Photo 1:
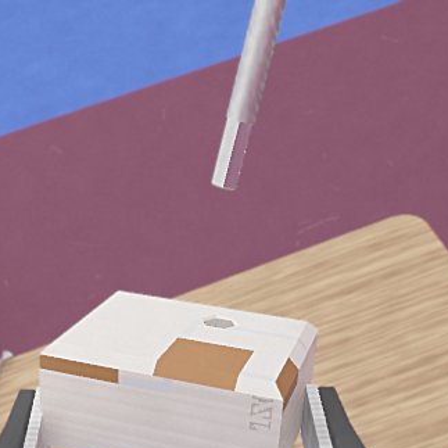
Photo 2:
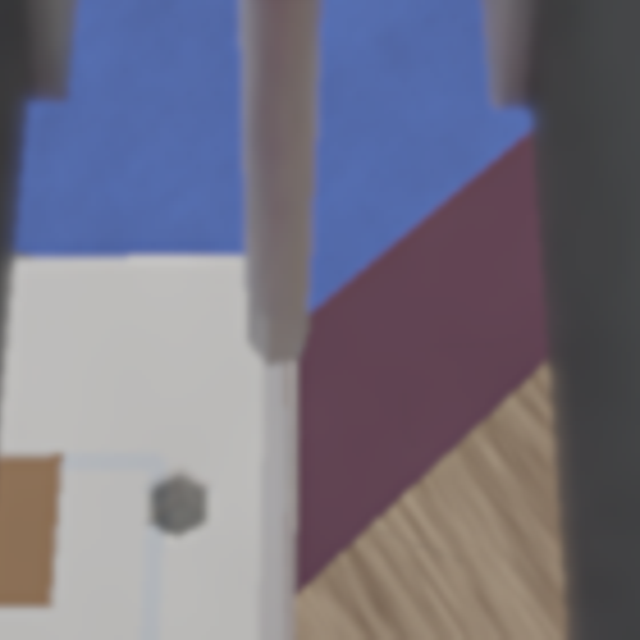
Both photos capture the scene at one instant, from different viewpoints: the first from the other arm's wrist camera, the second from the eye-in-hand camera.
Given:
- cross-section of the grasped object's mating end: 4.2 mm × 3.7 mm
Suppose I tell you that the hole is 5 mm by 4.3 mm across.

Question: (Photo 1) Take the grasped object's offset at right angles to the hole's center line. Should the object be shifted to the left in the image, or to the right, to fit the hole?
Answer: It should be shifted to the right.
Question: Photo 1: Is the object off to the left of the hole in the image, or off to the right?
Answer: It's off to the left.
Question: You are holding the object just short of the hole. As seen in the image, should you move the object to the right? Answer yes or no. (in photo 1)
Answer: Yes
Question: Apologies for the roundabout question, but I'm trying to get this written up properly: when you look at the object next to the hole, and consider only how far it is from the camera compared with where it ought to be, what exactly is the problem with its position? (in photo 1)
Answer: It's too far from the camera
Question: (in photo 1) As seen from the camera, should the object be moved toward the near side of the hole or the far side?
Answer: near
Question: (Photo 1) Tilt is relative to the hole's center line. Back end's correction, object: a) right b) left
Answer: b
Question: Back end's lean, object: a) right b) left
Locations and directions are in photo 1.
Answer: a
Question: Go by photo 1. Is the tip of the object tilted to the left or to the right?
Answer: The tip is tilted to the left.
